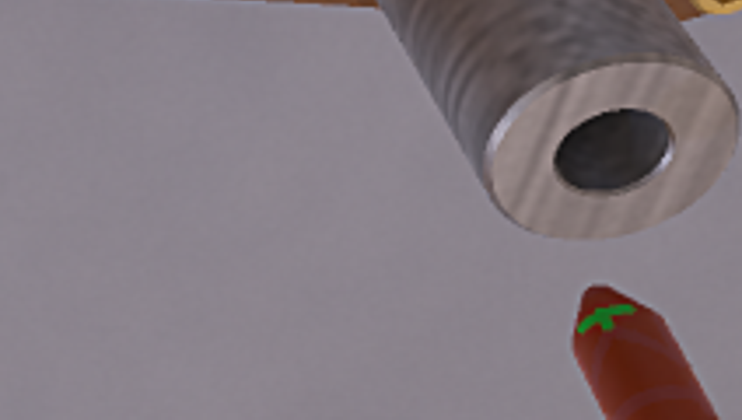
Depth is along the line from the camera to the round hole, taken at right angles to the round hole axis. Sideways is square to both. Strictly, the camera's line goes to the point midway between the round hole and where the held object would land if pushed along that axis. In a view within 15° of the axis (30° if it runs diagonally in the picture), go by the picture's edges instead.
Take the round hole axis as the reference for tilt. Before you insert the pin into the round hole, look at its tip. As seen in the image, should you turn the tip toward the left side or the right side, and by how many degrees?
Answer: The left side, 3 degrees

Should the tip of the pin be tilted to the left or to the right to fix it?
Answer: The tip should be tilted to the left.

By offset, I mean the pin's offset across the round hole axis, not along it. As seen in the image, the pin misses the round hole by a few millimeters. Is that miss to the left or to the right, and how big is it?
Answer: To the left, 5 mm

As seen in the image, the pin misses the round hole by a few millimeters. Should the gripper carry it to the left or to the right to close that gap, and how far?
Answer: To the right, 5 mm
